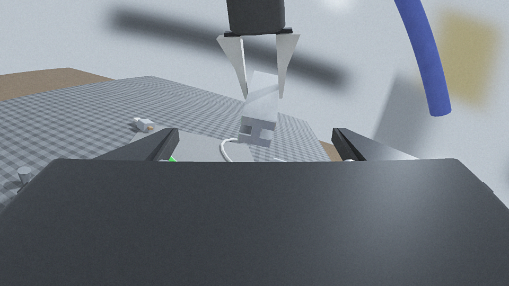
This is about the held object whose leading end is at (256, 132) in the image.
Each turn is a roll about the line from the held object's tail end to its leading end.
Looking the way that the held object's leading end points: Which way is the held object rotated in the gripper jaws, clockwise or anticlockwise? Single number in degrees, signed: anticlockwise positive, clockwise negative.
15
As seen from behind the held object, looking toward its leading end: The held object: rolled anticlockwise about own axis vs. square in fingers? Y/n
yes
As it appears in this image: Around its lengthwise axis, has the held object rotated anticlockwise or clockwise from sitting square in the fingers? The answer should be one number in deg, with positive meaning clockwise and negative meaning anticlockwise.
15
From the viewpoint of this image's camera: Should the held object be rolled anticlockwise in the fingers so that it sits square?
yes
